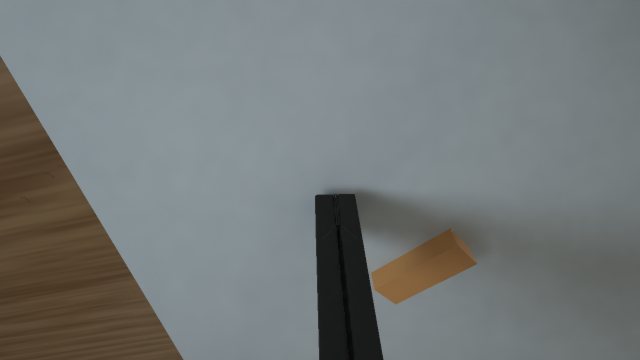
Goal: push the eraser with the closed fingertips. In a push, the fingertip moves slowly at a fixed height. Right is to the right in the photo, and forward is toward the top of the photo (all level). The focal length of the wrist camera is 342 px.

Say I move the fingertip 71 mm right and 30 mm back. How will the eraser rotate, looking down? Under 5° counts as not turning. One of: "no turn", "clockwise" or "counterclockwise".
clockwise

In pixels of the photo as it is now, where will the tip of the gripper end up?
(466, 252)

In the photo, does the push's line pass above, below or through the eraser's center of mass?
Above it
